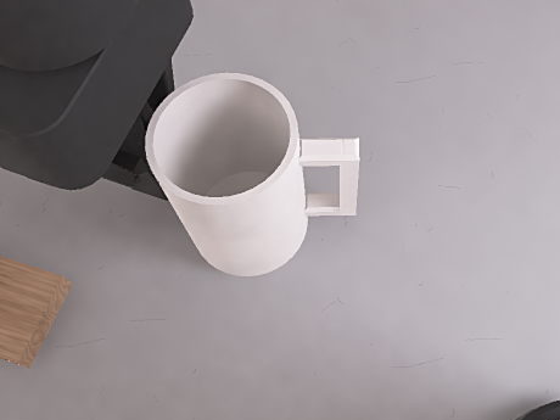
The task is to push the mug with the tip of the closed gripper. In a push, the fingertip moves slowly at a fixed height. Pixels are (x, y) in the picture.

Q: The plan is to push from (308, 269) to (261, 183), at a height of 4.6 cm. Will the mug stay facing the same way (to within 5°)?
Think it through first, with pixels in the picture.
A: In the picture, it goes mostly up.
The center of mass is at (251, 188).
The push's line passes right of the center of mass.
Pushing up, right of the center of mass, turns it counterclockwise.
Answer: No.
